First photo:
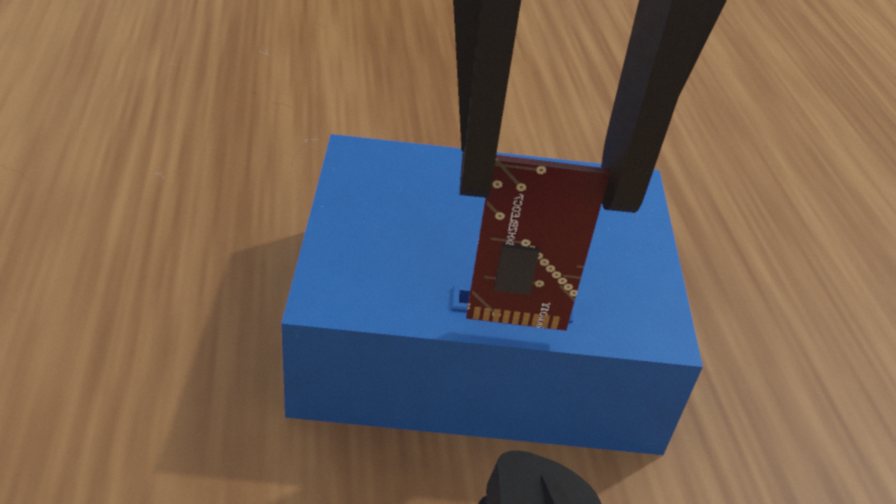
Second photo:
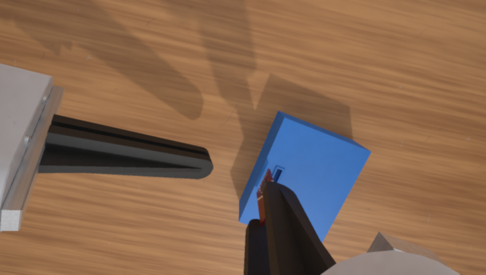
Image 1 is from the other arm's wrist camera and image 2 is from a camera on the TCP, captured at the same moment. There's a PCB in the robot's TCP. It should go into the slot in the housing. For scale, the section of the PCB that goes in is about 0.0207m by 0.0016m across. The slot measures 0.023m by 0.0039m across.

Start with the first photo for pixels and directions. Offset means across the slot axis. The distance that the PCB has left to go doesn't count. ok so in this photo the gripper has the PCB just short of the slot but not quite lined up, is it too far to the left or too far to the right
too far to the right
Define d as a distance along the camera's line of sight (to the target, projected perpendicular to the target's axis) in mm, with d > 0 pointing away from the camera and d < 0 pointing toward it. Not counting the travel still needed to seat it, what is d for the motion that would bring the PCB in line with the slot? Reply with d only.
8.4
